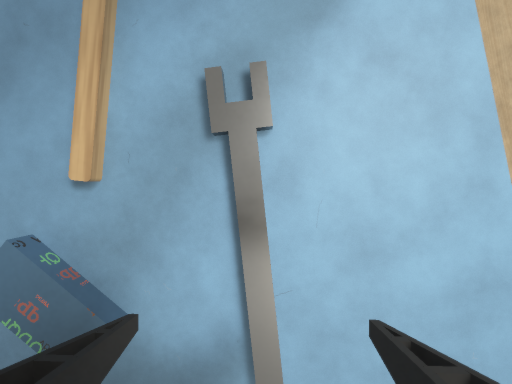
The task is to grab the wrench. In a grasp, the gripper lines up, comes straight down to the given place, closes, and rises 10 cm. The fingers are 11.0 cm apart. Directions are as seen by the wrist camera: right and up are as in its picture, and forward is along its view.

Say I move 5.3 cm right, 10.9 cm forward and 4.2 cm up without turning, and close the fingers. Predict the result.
A finger hits the wrench on the way in.

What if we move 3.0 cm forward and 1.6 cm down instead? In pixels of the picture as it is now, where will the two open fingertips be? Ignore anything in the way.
(160, 324) and (347, 329)

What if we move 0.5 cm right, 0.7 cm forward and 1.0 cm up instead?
(154, 295) and (372, 300)

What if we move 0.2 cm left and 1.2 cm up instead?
(135, 297) and (365, 303)
